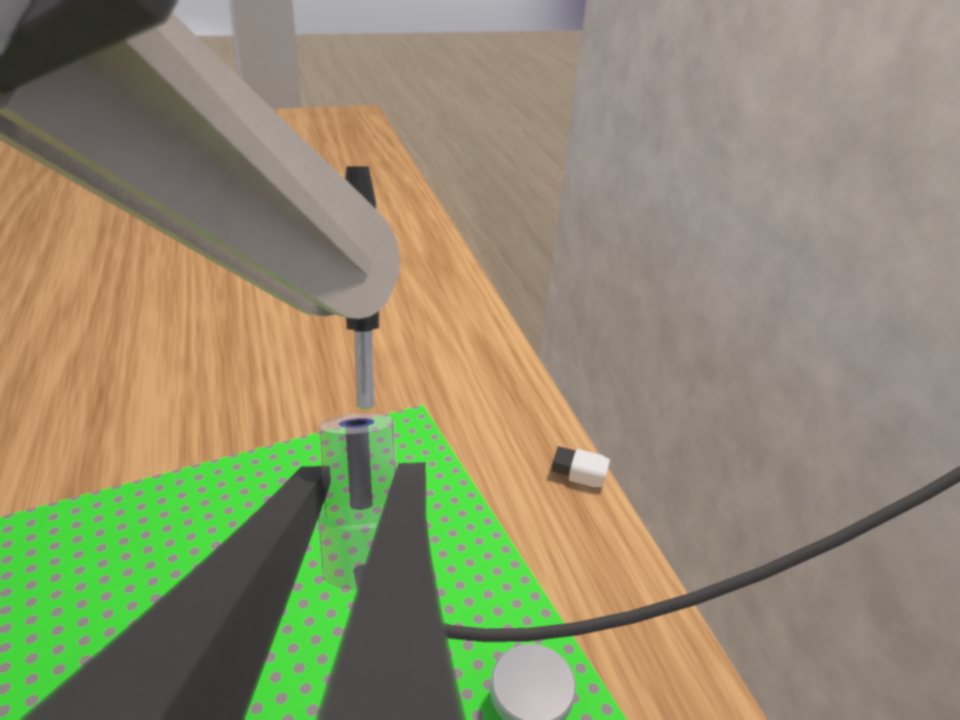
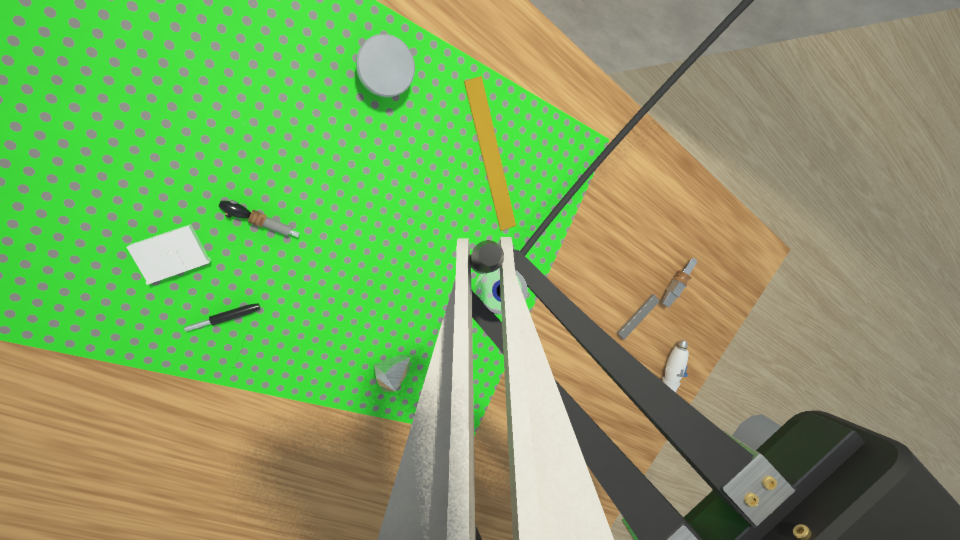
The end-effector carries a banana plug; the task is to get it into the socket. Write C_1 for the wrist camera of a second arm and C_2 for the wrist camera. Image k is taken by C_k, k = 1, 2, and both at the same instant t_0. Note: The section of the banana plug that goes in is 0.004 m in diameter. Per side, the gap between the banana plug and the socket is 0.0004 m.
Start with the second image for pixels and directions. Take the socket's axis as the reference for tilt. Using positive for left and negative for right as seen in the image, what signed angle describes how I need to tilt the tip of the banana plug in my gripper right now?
-2°
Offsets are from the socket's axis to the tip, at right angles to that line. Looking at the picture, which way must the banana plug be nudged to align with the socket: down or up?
Down
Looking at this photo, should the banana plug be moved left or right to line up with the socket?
It should be moved right.
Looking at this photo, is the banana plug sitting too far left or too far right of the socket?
It's sitting too far left.
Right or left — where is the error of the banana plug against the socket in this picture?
Left
